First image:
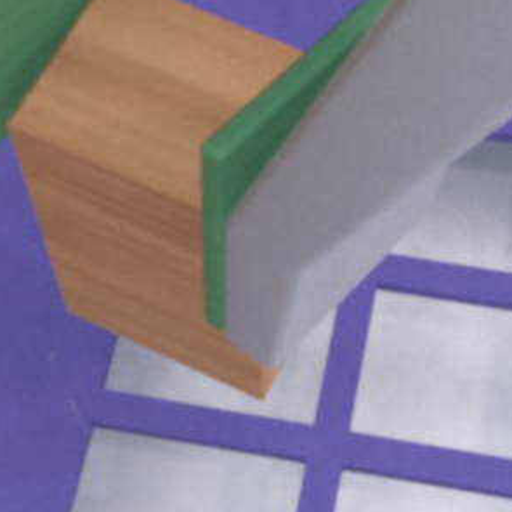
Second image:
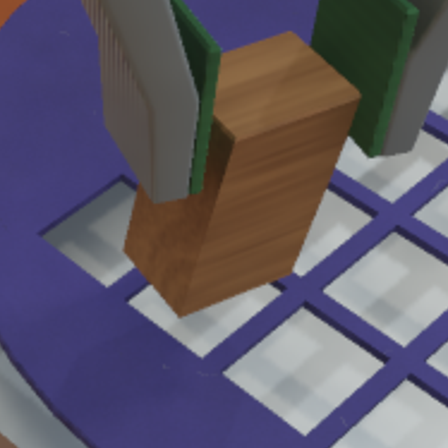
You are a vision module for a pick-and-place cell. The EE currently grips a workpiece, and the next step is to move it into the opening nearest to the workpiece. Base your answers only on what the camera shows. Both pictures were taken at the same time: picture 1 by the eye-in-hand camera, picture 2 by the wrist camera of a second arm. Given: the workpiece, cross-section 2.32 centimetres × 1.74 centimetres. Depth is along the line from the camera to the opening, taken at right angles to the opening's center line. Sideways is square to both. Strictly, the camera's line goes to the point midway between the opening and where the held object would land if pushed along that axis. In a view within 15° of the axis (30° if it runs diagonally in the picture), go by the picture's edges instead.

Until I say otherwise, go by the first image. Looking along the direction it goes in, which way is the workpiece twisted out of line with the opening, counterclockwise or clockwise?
It's twisted 15.3° clockwise out of line.

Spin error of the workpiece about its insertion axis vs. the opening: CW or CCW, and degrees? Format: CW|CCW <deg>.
CW 15.3

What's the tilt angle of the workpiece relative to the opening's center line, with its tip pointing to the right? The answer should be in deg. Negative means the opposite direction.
-1.7

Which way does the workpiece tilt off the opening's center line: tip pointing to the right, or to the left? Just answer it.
Left

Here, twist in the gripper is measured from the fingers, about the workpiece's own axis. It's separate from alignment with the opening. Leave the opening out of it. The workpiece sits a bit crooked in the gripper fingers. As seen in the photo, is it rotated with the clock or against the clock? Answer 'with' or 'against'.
against

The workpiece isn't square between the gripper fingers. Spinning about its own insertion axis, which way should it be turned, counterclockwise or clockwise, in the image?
clockwise

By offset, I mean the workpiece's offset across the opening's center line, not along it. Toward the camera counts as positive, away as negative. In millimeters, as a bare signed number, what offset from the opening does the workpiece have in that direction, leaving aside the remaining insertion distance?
-1.4

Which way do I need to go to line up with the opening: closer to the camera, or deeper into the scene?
Closer to the camera.
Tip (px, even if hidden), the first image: (202, 290)
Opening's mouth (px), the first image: (223, 331)
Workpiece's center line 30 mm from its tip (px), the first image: (184, 146)
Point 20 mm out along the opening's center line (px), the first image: (208, 249)
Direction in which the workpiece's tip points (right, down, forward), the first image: [0.00, 0.43, 0.91]
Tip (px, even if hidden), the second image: (205, 264)
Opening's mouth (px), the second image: (205, 293)
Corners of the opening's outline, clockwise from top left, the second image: (123, 299), (209, 234), (287, 287), (201, 357)
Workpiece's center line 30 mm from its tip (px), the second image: (249, 128)
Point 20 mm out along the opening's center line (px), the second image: (230, 214)
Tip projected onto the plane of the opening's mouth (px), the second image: (196, 296)
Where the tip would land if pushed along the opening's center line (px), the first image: (209, 322)
